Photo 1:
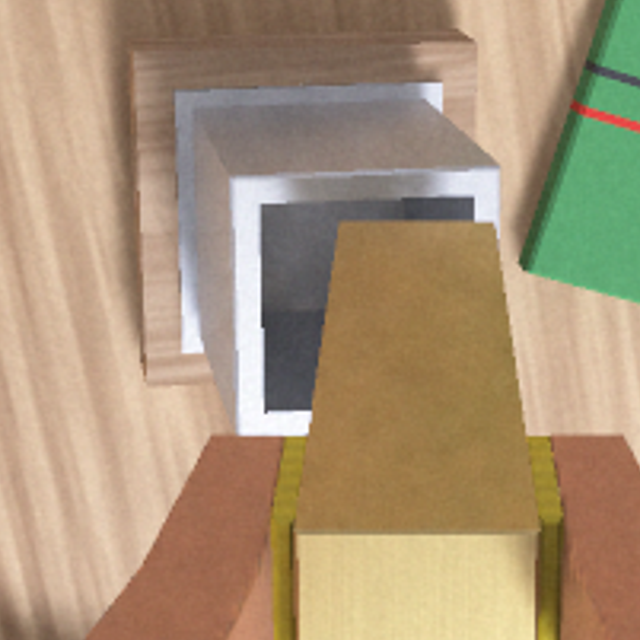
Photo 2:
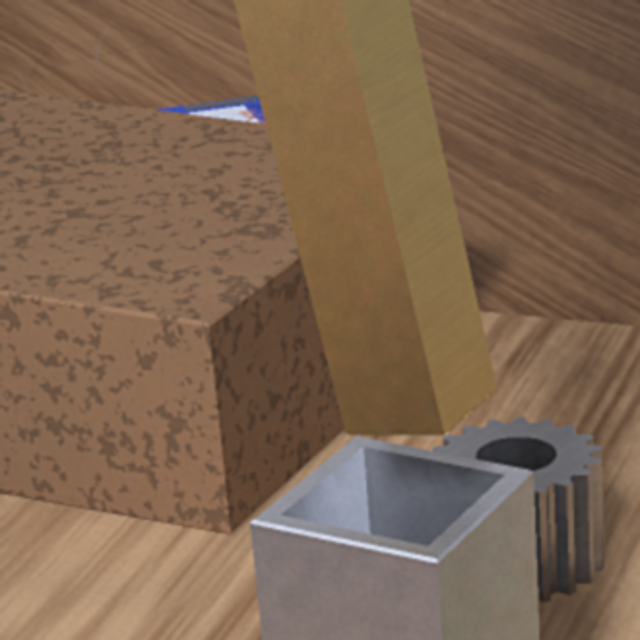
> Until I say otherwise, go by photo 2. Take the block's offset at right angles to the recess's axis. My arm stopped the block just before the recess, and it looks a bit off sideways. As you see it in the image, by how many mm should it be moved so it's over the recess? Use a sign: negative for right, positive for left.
+5 mm
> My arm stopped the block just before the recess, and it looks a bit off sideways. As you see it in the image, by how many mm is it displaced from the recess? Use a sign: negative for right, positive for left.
-5 mm
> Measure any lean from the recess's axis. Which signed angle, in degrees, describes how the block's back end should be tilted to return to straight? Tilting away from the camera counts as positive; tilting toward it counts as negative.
-6°
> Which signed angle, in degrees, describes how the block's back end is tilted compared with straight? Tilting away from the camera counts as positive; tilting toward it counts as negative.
+6°
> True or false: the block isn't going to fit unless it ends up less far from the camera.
True
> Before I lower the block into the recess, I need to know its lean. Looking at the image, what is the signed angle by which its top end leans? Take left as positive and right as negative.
9°
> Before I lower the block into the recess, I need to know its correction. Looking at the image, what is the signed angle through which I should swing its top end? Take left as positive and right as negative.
-9°
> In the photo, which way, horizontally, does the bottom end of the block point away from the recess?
Right
